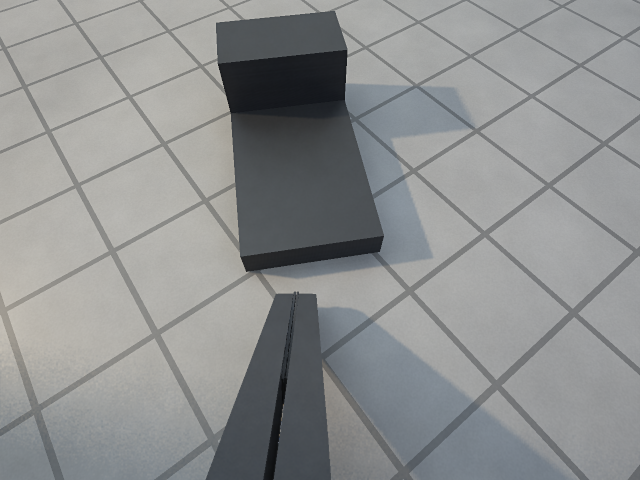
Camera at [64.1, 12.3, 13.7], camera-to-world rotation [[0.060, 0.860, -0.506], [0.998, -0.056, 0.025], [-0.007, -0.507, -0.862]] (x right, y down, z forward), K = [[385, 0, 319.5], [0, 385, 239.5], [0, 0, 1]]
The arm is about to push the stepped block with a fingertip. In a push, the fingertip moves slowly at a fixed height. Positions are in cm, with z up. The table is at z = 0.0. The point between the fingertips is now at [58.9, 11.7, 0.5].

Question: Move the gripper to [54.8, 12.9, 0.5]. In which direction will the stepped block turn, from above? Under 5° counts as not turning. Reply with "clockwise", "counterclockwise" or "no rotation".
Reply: counterclockwise

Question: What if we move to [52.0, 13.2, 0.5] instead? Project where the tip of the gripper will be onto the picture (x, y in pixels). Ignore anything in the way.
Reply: [324, 156]
